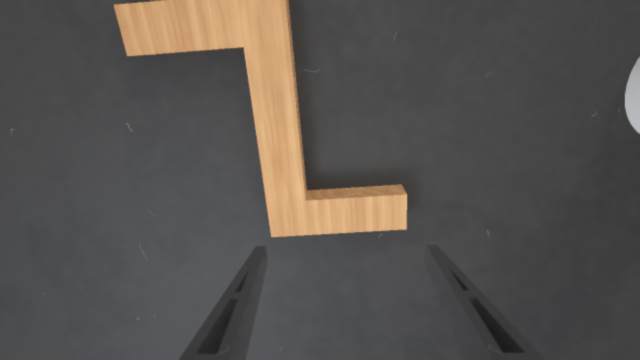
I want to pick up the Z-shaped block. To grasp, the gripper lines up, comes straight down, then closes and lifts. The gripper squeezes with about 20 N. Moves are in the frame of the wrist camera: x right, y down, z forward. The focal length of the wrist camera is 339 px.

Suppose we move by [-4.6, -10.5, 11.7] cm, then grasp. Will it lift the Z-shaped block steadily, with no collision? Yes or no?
Yes

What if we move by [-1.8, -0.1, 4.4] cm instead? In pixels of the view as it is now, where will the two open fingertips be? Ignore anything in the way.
[243, 230] and [356, 229]

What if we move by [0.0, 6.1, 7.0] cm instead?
[287, 339] and [384, 339]
